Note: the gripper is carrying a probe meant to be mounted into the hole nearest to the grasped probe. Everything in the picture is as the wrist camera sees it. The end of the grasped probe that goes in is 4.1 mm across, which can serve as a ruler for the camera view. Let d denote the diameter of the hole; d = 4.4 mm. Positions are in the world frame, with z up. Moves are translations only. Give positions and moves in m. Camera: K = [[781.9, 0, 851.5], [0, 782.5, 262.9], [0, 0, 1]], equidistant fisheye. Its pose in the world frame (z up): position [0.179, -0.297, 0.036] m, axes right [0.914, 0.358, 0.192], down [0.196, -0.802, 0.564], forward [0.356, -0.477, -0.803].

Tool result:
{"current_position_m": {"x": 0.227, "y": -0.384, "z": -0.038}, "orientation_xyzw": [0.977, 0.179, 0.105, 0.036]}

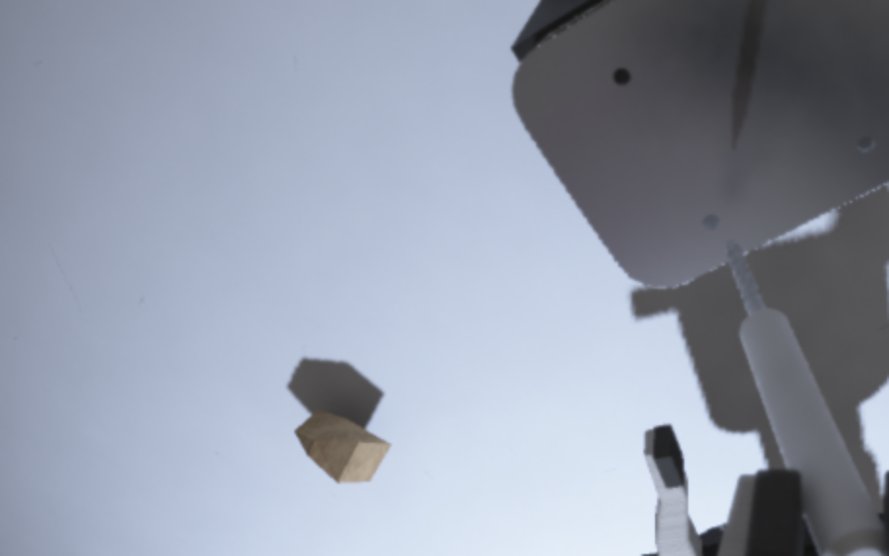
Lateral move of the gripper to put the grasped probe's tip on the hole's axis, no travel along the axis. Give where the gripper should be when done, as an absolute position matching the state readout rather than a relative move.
{"x": 0.223, "y": -0.386, "z": -0.038}
